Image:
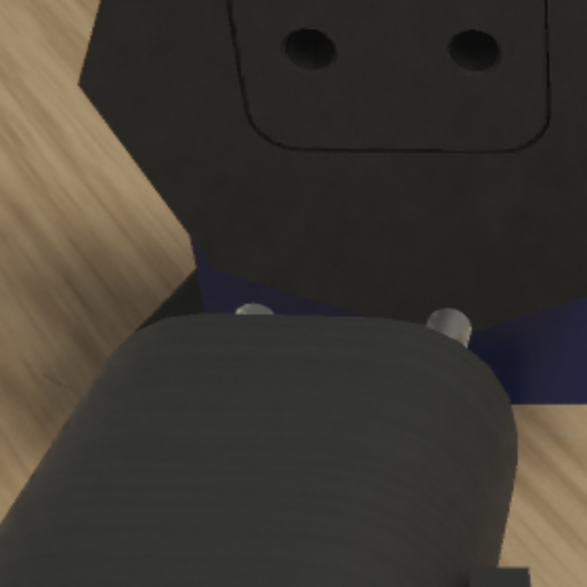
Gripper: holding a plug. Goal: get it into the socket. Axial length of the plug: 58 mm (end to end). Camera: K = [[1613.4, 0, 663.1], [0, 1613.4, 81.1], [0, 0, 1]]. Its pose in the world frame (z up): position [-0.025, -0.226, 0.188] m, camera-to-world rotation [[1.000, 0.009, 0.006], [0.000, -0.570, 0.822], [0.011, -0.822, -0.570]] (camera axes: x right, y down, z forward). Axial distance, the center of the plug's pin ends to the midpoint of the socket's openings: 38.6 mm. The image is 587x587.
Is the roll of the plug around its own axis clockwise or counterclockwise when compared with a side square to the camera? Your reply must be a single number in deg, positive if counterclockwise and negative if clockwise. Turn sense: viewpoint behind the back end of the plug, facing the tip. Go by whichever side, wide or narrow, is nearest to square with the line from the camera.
23
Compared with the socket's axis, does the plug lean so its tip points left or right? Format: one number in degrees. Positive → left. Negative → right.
-5
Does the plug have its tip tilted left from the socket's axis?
no
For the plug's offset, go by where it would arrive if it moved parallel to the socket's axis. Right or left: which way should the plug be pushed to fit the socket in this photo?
It should be pushed to the left.
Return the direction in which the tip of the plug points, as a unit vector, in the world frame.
[0.04, 0.98, -0.20]
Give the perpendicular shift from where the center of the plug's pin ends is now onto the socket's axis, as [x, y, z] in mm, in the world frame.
[-1.1, 0.0, 6.0]
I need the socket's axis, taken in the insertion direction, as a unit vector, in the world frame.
[0.00, 1.00, 0.00]
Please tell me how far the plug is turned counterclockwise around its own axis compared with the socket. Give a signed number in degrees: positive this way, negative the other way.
1
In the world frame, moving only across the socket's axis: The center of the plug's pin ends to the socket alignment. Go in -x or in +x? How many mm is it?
-x, 1.1 mm
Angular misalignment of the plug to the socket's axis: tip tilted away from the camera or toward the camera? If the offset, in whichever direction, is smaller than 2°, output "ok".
away
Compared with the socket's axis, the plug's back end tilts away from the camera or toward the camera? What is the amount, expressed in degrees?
toward, 10°
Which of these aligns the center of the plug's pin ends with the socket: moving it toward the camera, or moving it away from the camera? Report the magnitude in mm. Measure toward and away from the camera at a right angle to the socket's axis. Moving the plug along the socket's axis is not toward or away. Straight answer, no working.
toward, 5.5 mm
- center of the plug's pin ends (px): [353, 322]
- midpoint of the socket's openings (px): [391, 52]
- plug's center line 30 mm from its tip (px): [272, 520]
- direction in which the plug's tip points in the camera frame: [0.04, -0.40, 0.92]
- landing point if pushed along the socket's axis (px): [405, 94]
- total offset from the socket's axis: 6.1 mm
